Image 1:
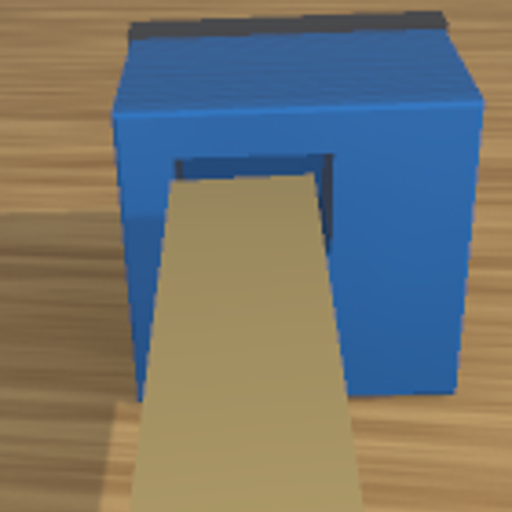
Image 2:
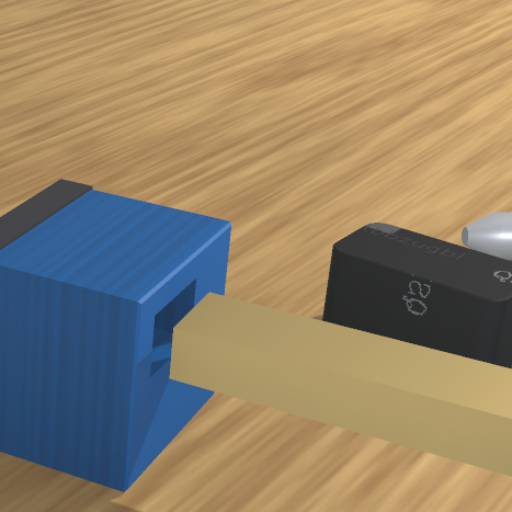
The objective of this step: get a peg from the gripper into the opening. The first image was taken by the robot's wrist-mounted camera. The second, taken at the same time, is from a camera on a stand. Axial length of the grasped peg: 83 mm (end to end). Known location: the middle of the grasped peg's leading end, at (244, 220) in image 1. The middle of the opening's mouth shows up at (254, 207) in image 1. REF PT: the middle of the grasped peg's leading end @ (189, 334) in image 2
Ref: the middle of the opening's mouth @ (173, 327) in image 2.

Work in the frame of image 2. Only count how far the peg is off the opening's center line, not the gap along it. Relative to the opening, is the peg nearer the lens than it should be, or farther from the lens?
Nearer

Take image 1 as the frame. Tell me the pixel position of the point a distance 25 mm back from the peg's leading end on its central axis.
(245, 312)

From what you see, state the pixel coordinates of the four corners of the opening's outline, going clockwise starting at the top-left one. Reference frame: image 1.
(173, 158), (333, 153), (331, 254), (179, 258)

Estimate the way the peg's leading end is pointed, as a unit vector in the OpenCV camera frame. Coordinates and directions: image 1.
[0.01, -0.59, 0.81]

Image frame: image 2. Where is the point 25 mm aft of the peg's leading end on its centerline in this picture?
(309, 367)

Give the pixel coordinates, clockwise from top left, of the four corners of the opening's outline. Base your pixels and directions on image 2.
(154, 315), (196, 277), (190, 337), (149, 378)

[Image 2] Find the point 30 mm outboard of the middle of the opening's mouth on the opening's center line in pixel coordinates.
(316, 365)

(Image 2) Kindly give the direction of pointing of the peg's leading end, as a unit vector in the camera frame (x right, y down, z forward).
[-0.88, -0.25, 0.41]

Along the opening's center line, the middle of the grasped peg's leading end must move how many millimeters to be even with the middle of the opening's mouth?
4.1 mm

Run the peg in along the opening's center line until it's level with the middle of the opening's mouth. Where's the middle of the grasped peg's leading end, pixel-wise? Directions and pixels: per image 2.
(170, 329)

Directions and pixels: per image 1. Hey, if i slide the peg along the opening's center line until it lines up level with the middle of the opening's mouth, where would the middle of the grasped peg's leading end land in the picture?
(243, 207)
